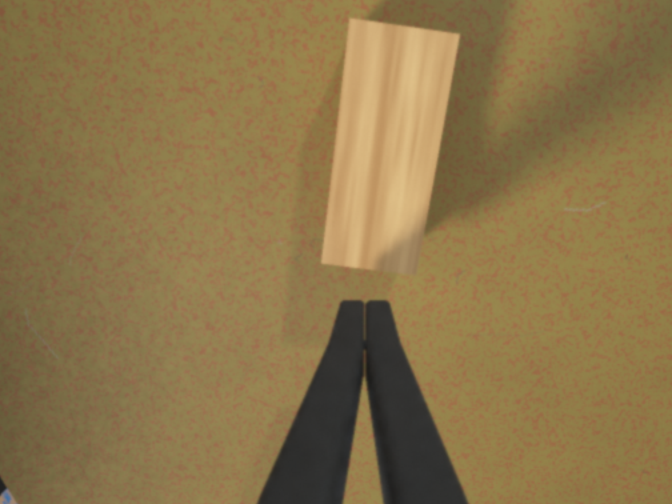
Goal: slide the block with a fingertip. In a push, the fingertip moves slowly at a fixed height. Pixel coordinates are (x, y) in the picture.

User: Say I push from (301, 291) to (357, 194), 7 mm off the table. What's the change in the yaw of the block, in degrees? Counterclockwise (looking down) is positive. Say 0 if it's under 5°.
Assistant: 0
